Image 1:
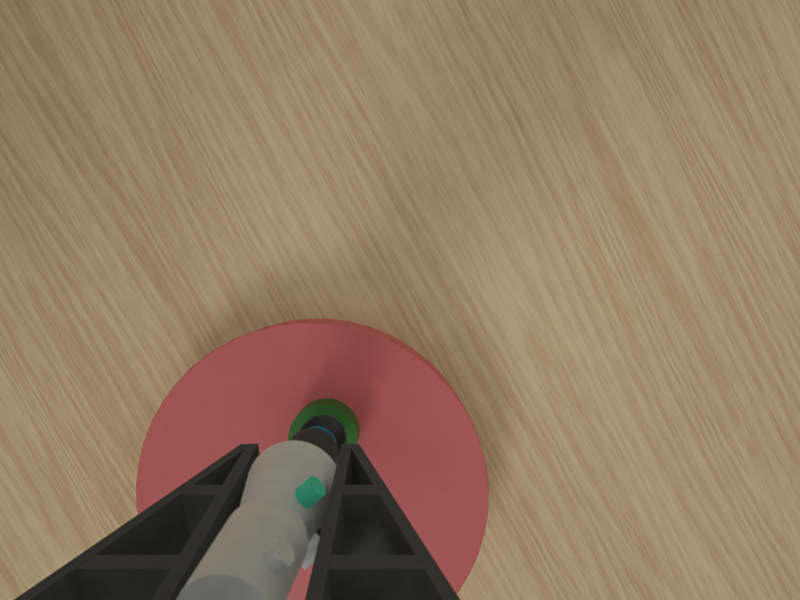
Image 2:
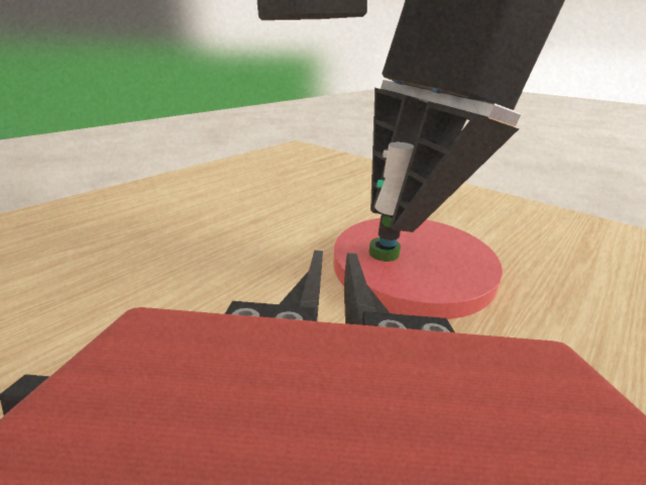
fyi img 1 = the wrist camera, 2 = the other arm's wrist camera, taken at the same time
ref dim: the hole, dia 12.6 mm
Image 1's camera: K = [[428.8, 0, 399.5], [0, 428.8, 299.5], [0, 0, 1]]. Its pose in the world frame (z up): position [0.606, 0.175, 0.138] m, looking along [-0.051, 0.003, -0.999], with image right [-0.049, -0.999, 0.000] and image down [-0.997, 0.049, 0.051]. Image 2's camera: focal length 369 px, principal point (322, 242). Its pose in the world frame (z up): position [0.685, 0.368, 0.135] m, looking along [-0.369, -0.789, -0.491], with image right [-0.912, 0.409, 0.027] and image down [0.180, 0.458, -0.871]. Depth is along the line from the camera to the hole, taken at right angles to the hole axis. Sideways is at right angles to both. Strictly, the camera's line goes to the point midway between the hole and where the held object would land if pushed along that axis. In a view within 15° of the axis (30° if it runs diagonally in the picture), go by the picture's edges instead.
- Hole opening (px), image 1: (322, 439)
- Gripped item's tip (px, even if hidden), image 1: (317, 444)
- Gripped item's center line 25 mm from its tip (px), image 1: (293, 488)
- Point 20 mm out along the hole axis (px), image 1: (307, 470)
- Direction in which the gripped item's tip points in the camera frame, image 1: [0.02, -0.05, 1.00]
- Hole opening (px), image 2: (385, 244)
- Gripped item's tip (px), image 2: (387, 242)
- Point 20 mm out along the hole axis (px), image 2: (388, 216)
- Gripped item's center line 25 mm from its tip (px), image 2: (392, 206)
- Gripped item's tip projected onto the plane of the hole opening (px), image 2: (387, 245)
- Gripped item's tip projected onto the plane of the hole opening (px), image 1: (318, 442)
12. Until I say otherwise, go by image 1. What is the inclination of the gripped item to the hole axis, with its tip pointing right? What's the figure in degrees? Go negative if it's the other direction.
1
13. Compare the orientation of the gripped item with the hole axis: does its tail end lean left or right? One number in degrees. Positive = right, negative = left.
-1
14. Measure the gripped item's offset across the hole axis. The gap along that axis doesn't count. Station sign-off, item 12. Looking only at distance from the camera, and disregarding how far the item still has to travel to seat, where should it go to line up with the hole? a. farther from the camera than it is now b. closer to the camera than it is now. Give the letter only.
b
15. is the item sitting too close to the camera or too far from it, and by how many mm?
too far from the camera, 1.3 mm
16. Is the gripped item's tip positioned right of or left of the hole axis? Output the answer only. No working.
Left
